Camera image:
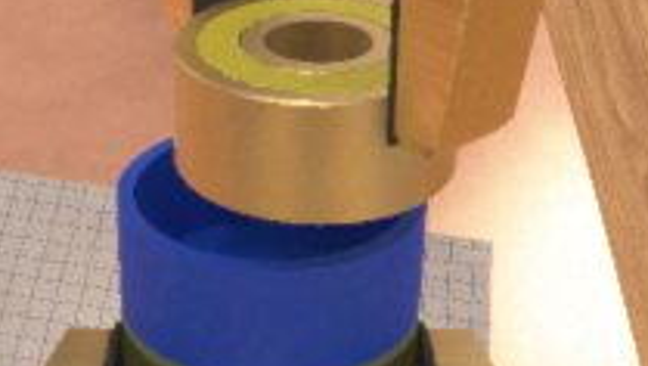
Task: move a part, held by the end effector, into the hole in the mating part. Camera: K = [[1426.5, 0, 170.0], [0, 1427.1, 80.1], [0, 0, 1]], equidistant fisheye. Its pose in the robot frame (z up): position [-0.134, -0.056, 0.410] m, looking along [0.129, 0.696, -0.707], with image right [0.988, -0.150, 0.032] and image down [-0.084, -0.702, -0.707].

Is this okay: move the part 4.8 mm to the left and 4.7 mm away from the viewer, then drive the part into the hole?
Yes. It's already straight, so go ahead.
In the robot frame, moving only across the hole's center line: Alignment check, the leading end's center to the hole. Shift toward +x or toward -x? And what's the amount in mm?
-x, 3.5 mm
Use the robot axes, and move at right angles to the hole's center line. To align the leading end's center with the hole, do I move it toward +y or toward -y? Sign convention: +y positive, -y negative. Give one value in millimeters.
5.3
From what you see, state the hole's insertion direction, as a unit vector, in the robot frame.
[0.00, -0.36, -0.93]
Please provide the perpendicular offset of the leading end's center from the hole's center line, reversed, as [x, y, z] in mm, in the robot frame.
[-3.5, 5.3, -2.0]
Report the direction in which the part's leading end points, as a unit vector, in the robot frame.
[0.00, -0.36, -0.93]
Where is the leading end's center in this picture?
(315, 153)
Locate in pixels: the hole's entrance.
(271, 188)
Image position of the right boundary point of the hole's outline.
(409, 190)
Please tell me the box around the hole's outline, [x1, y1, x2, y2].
[133, 127, 408, 260]
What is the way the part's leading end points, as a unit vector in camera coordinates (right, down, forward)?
[0.02, 0.91, 0.41]
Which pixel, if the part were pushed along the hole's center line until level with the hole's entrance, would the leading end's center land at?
(314, 209)
